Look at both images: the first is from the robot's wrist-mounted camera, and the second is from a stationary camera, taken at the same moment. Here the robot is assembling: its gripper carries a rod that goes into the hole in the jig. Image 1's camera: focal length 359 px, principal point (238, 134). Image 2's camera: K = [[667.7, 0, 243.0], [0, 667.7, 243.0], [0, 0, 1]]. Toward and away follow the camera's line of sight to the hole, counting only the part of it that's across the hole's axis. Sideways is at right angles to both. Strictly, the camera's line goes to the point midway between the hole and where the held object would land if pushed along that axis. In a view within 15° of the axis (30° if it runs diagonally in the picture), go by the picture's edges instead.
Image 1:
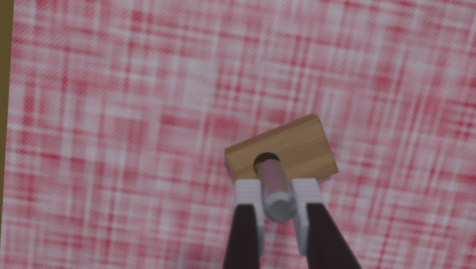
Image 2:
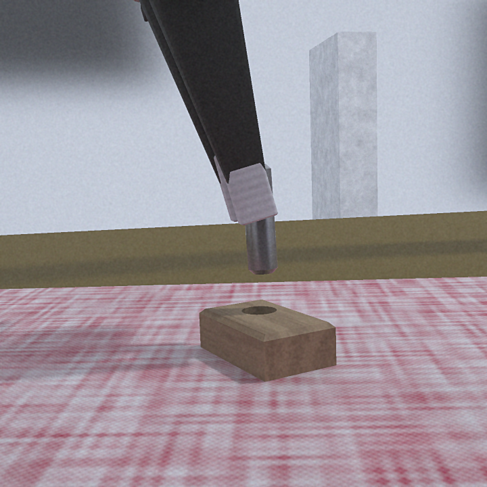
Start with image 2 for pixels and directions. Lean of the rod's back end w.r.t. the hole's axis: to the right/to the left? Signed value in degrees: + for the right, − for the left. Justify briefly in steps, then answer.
Leading end at (263, 272)
10 mm back along its center line: (261, 244)
If it were straight, that would be at (262, 244)
The difference has a component of 1.1 px to the left
At about 2.88 px/mm, that's 1.1 / 2.88 = 0.4 mm
Its back end leans asin(0.4 / 10) = 2° that way, so its leading end points to the right
Answer: -2

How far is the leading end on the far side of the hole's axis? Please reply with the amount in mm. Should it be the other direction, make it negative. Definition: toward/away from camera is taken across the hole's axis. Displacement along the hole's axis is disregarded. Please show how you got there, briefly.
Image 2: leading end at (263, 272), hole at (259, 310)
Image 1: leading end at (270, 170), hole at (267, 165)
Let g be the gap along the axis, d the offset away from image 2's camera, and s the offset to the right in image 2
s ≈ 1.9 mm
In image 2 it looks 12.9 mm out along the axis: 0.97 g + 0.24 d = 12.9
In image 1 it looks 0.7 mm across the axis (right is positive): -0.86 d + 0.5 s = 0.7
Solving: g = 13.2 mm, d = 0.3 mm
Answer: 0.3

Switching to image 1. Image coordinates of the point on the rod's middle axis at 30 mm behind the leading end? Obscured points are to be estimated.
(278, 199)

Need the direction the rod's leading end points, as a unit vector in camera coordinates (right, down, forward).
[0.01, -0.22, 0.97]

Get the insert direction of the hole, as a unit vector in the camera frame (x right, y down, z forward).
[-0.03, -0.19, 0.98]

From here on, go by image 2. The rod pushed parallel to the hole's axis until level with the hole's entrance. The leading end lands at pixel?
(264, 309)

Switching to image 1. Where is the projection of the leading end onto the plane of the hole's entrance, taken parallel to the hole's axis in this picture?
(267, 161)

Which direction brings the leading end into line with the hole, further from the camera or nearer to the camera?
further

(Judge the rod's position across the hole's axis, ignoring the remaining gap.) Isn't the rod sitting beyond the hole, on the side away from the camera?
No
